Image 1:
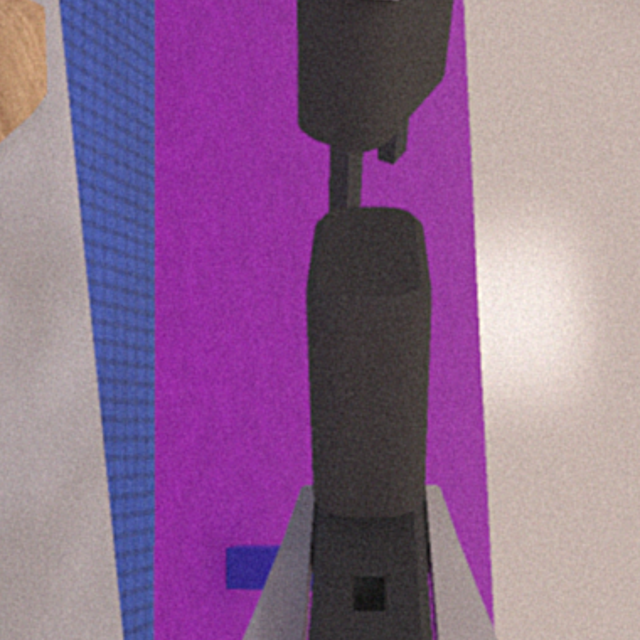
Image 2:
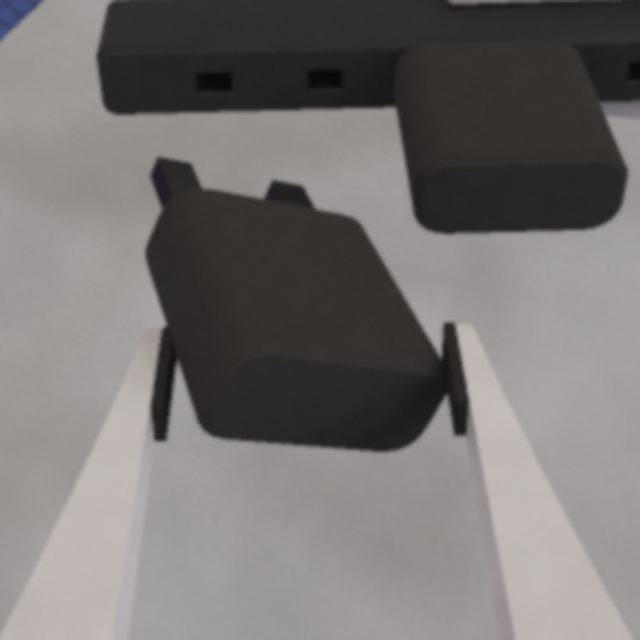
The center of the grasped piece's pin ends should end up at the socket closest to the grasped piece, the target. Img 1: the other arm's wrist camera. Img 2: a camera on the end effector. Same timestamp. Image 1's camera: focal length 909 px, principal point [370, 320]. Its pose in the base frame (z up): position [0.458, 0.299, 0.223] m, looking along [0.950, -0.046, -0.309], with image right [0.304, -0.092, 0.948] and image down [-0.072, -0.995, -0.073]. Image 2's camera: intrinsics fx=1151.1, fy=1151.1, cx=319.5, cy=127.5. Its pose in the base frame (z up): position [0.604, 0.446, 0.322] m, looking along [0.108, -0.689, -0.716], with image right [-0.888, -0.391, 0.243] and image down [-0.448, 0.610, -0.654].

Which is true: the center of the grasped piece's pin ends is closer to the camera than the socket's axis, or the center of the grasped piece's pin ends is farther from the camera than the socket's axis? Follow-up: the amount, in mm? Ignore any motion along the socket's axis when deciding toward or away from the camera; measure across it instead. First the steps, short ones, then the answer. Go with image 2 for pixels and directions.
Image 2: tip at [227, 179], socket at [269, 82]
Image 1: tip at [369, 183], socket at [369, 332]
Let g be the gap along the axis, d the offset away from image 2's camera, and s the offset to the right in image 2
s ≈ -7.5 mm
In image 2 it looks 17.0 mm out along the axis: 0.55 g + 0.84 d + 0.03 s = 17.0
In image 1 it looks 30.4 mm out along the axis: 0.88 g + 0.03 d - 0.48 s = 30.4
Solving: g = 30.4 mm, d = 0.6 mm
Final answer: Farther, 0.6 mm
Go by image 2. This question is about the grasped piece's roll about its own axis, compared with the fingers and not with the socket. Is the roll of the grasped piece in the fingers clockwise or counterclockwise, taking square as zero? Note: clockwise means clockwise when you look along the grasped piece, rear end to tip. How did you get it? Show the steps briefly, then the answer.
Across its tip, its midline runs from [152, 164] to [297, 193]
Square in the fingers, that would run from [148, 194] to [304, 164]
So it's rolled about 25° clockwise
Final answer: Clockwise
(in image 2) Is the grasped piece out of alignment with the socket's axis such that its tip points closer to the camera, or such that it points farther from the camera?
Farther
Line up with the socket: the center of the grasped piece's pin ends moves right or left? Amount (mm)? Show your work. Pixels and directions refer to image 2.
Tip at [227, 179], socket at [269, 82]
Gap along the axis ≈ 30.6 mm
Pushed straight in, it lands at [231, 83]
Its miss has a component of 38.0 px left
Scale that way ≈ 5.07 px/mm
Offset = 38.0 / 5.07 = 7.5 mm
Final answer: Right, 7.5 mm
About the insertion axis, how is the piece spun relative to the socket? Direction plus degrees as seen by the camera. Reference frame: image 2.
CW 26°
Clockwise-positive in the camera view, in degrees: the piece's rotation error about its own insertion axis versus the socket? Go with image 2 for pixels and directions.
26°
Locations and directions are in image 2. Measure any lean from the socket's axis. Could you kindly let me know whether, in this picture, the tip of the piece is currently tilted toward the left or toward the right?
The tip is tilted toward the left.
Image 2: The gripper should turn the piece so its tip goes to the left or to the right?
So the tip goes to the right.
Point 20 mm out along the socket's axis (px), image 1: [369, 245]
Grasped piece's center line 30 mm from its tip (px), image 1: [377, 47]
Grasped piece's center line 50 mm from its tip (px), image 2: [316, 372]
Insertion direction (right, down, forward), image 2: [-0.04, -0.58, 0.81]
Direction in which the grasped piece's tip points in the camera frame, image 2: [-0.31, -0.51, 0.80]
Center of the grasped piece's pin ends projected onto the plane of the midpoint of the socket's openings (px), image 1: [369, 315]
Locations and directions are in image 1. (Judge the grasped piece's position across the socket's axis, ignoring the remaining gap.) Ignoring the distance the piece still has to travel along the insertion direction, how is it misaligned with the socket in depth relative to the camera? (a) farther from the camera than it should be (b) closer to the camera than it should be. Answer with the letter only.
a
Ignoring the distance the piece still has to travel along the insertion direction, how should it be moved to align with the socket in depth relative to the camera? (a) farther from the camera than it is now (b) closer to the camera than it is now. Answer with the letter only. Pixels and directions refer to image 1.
b
